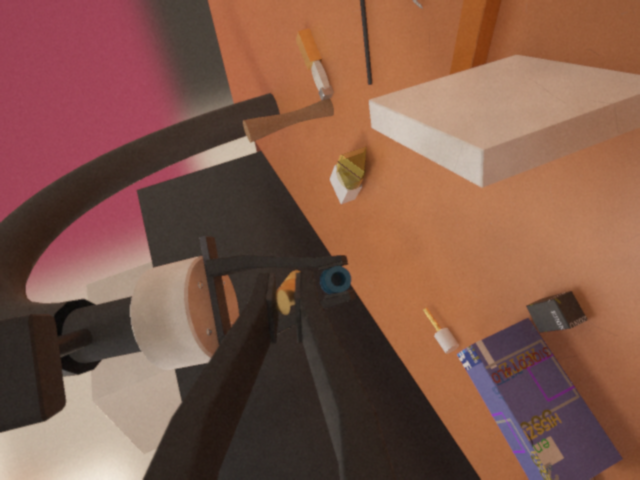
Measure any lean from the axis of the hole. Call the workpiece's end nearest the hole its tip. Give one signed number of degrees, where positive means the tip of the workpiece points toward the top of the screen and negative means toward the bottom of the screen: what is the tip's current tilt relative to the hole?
7
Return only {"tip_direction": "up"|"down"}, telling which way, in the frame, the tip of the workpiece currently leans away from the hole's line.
{"tip_direction": "up"}
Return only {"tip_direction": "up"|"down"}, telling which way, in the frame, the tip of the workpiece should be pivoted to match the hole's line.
{"tip_direction": "down"}
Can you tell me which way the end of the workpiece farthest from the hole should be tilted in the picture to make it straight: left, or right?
Right
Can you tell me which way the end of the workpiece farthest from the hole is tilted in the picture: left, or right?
Left
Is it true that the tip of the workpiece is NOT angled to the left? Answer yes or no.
yes
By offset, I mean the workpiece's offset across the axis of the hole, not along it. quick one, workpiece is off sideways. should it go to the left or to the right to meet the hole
to the right
